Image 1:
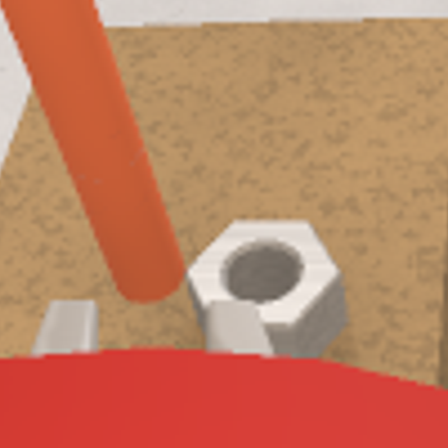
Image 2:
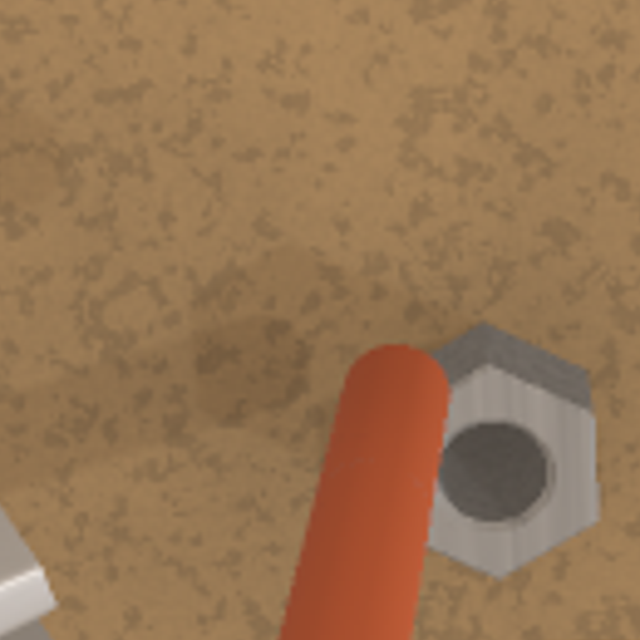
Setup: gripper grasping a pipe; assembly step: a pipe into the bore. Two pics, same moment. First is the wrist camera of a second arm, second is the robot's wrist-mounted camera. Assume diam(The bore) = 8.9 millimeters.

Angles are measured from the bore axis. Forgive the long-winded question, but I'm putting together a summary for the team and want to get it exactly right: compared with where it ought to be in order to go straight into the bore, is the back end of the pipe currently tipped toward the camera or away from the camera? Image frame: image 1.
Toward

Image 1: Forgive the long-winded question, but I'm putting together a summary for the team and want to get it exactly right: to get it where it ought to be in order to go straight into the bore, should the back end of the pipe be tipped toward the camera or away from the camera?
Away

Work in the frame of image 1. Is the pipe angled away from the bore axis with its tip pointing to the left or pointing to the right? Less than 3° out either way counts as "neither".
neither

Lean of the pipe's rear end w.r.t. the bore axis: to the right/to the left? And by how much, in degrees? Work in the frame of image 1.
Left, 2°

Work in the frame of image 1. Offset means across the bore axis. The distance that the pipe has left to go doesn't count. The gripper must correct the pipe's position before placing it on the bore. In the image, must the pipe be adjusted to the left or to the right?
To the right

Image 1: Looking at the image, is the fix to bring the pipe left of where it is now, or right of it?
The fix is to bring it right.

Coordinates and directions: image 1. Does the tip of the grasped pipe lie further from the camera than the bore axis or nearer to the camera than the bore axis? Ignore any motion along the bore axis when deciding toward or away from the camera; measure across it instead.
Nearer
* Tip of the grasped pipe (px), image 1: (149, 274)
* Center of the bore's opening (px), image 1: (261, 271)
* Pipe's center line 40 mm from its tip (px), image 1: (52, 16)
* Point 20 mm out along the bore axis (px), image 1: (235, 149)
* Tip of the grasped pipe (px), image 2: (396, 393)
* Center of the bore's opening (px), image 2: (492, 475)
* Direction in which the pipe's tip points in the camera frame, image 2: [0.12, -0.34, 0.93]
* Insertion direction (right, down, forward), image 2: [0.04, -0.35, 0.94]
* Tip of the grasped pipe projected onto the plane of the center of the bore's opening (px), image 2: (396, 356)
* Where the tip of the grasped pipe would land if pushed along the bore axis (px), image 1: (162, 315)

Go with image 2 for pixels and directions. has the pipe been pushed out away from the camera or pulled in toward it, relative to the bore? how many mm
pulled in toward the camera, 11 mm
